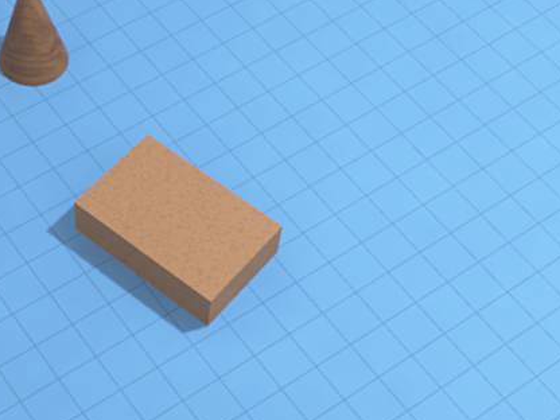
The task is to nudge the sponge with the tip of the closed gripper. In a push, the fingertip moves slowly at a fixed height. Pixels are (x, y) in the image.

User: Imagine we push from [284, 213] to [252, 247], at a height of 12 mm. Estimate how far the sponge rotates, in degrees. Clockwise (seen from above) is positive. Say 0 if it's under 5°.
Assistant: 18
